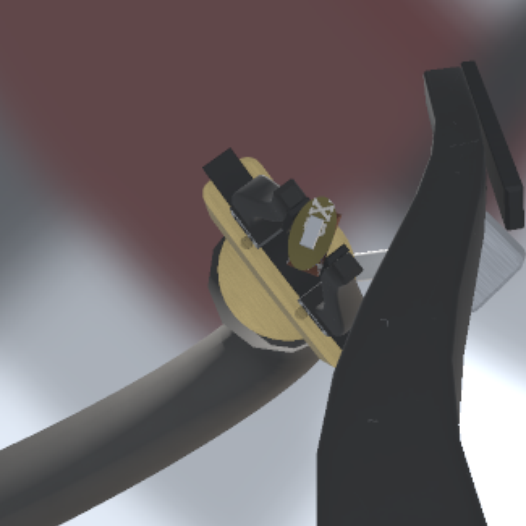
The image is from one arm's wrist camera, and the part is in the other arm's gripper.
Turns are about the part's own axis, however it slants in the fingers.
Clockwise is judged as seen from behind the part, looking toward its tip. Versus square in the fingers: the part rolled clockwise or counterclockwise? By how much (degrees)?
Clockwise, 31 deg

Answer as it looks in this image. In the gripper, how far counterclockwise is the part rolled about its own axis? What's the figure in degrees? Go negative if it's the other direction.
31
